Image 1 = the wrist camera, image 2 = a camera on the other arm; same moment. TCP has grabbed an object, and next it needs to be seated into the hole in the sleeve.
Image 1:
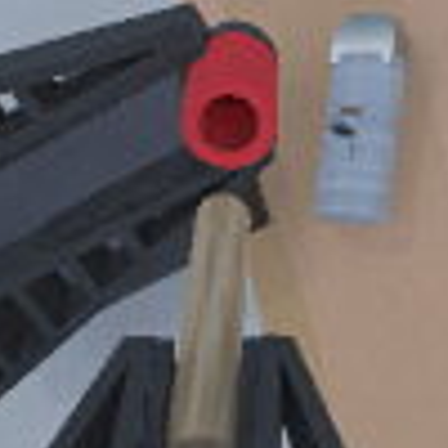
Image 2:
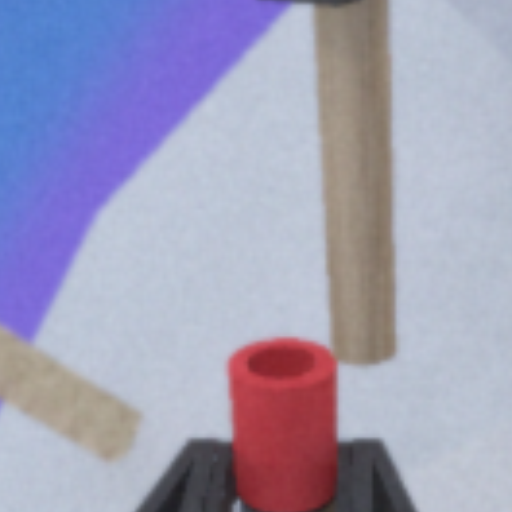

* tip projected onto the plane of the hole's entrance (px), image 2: (363, 389)
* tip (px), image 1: (223, 218)
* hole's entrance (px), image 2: (282, 362)
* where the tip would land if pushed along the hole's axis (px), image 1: (224, 202)
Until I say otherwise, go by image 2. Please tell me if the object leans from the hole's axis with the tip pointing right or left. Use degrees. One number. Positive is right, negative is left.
2
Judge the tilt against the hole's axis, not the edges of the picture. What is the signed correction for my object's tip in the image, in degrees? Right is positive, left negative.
-2°
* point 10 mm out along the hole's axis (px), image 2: (278, 287)
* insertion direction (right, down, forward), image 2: [0.00, 0.86, 0.52]
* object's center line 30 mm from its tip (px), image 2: (353, 82)
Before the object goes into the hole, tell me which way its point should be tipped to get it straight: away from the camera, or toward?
Away
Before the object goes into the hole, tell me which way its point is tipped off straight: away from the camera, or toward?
Toward
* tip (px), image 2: (363, 351)
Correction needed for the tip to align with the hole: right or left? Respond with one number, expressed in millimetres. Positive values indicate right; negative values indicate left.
-9.7
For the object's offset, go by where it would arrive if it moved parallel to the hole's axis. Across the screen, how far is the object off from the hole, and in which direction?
9.7 mm to the right
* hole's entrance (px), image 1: (229, 124)
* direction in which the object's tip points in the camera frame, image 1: [0.00, -0.51, 0.86]
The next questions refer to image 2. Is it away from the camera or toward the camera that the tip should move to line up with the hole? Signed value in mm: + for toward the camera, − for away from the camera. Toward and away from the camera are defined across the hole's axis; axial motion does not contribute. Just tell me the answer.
-7.4
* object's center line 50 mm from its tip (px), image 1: (204, 427)
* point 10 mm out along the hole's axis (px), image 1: (225, 155)
